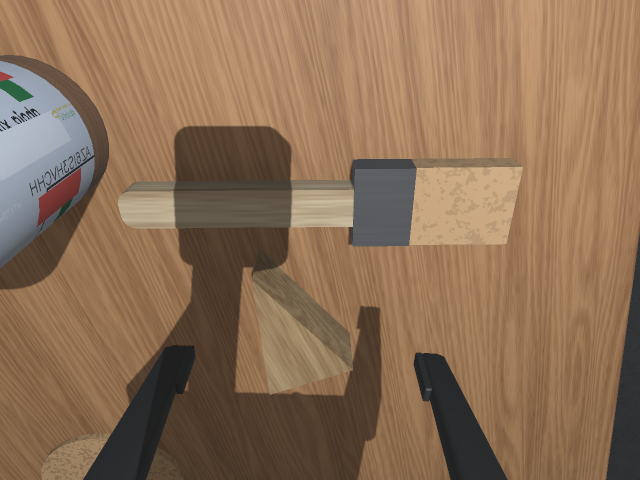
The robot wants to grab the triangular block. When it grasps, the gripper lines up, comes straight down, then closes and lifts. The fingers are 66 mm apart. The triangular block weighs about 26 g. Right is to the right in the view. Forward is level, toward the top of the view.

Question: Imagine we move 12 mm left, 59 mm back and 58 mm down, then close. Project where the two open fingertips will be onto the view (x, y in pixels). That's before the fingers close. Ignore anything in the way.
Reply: (215, 359) and (353, 363)

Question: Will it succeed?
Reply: No.

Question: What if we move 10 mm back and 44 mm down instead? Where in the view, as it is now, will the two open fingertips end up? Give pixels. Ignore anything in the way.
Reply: (225, 292) and (391, 298)

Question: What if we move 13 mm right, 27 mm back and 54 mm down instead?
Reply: (264, 312) and (415, 317)

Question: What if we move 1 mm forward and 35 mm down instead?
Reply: (217, 281) and (396, 287)

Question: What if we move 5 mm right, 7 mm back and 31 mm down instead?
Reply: (231, 307) and (409, 313)

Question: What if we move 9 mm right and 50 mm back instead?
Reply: (239, 458) and (424, 463)

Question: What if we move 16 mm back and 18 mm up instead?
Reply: (187, 437) and (420, 443)
